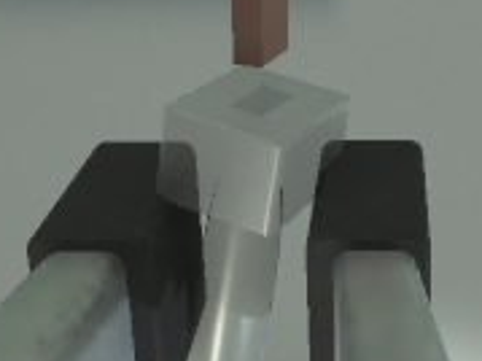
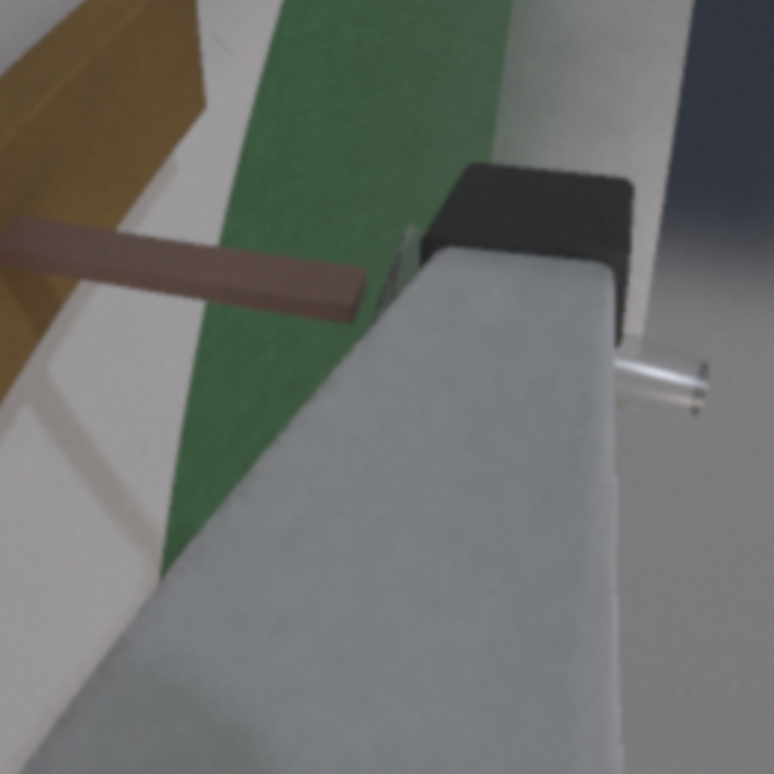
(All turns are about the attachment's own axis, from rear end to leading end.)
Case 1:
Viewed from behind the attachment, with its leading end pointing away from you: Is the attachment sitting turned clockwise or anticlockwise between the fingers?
anticlockwise
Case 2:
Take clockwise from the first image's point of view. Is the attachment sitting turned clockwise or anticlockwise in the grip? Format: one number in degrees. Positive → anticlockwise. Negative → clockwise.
-20
